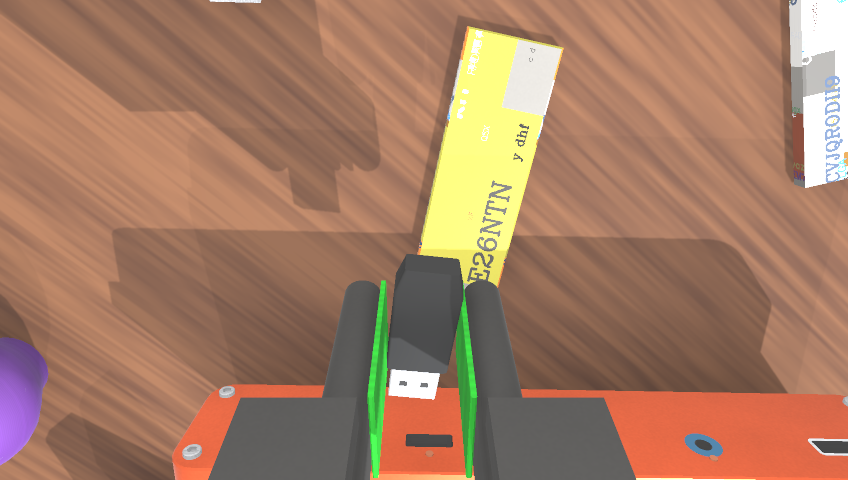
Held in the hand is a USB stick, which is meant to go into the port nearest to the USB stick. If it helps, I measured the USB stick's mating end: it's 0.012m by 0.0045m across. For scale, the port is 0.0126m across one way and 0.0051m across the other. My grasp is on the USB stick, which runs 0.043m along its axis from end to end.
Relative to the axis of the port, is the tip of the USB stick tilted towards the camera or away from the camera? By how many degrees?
20 degrees away

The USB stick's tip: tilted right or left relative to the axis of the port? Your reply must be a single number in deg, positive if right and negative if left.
-6

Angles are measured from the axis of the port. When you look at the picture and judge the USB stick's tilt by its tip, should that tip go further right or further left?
The tip should go further right.

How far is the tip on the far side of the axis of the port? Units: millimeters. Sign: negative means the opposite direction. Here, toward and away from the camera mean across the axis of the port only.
-0.3

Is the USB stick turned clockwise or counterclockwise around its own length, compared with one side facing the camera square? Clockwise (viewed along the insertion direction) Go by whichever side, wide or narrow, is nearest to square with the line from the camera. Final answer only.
counterclockwise

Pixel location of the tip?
[411, 390]

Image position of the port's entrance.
[429, 440]

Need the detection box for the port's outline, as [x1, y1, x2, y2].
[405, 433, 453, 447]

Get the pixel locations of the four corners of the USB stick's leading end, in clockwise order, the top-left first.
[389, 381], [434, 385], [434, 400], [388, 395]

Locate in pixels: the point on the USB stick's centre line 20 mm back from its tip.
[420, 339]

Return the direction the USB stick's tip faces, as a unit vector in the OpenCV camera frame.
[-0.11, 0.78, 0.61]

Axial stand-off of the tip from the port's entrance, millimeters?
15.6 mm

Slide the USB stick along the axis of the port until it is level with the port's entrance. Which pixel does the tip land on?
[410, 440]

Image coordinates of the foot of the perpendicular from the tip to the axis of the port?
[430, 390]

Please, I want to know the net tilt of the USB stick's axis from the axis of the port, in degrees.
20
